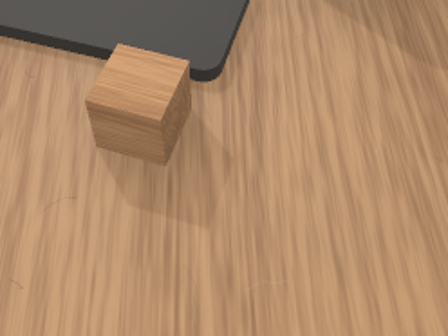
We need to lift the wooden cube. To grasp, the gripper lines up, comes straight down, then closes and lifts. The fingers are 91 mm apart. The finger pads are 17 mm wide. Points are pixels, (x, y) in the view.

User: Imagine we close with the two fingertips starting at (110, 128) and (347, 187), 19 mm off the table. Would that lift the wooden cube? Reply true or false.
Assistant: false
